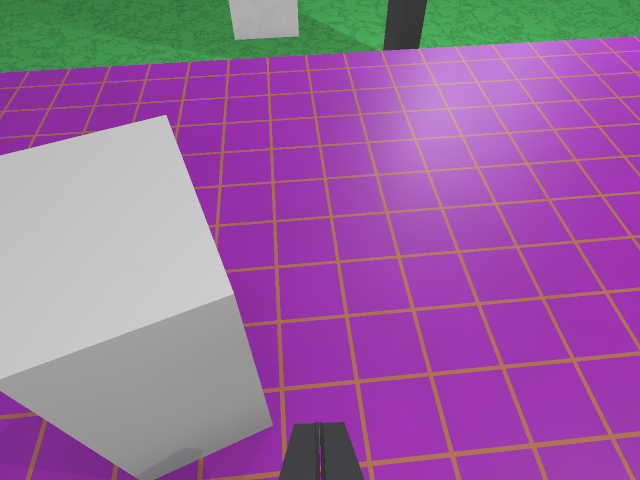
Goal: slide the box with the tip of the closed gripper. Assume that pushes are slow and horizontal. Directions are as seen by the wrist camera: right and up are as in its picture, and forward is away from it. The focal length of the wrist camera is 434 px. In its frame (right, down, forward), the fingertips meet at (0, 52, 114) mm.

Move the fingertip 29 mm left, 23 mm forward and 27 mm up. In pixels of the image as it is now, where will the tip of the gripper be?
(226, 321)

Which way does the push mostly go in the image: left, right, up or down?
up

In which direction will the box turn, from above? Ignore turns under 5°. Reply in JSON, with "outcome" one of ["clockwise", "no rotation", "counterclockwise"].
{"outcome": "counterclockwise"}

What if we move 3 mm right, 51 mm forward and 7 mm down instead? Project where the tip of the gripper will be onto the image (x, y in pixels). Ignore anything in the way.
(327, 397)

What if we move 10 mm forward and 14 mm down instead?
(319, 471)

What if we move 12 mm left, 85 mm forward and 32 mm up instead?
(292, 284)
